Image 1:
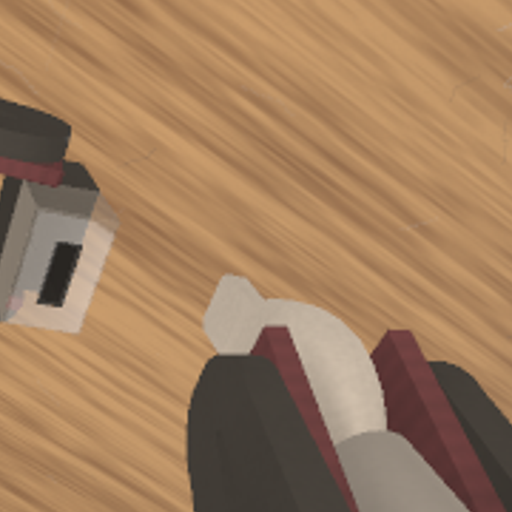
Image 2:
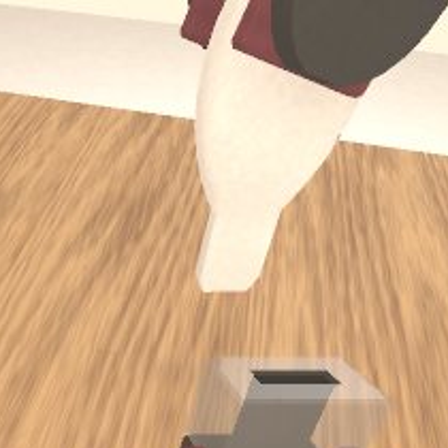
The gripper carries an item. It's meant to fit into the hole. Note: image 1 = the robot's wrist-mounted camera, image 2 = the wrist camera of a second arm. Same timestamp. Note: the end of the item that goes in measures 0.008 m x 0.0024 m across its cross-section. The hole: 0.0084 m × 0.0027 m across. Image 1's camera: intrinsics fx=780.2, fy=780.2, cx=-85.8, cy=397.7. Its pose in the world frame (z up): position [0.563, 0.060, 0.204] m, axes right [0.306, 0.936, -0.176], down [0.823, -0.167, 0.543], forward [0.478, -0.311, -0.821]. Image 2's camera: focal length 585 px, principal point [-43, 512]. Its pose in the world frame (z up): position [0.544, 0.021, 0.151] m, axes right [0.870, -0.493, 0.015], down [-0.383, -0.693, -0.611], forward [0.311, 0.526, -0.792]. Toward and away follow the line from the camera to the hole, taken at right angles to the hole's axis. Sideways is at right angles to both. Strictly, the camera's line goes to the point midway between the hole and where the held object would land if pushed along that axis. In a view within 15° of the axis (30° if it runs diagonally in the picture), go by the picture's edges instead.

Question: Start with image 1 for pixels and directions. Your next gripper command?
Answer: Tilt the item's rear end 4 degrees farther from the camera, pivoting on its tip. Shift the item 15.8 mm left and 13.6 mm closer to the camera. Then guide it straight in.
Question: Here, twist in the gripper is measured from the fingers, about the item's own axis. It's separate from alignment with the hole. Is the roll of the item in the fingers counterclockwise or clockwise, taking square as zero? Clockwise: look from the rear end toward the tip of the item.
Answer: clockwise
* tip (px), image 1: [219, 297]
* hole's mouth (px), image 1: [59, 275]
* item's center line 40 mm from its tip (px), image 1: [361, 493]
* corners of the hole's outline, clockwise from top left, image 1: [58, 244], [79, 248], [59, 304], [40, 301]
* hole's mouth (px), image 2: [294, 377]
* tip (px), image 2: [222, 288]
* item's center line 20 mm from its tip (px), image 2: [270, 119]
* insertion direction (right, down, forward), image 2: [0.00, 0.76, 0.65]
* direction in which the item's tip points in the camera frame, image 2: [0.03, 0.72, 0.69]
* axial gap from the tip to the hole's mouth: 2.9 mm
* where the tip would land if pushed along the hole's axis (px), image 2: [216, 309]
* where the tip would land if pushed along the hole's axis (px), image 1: [211, 287]
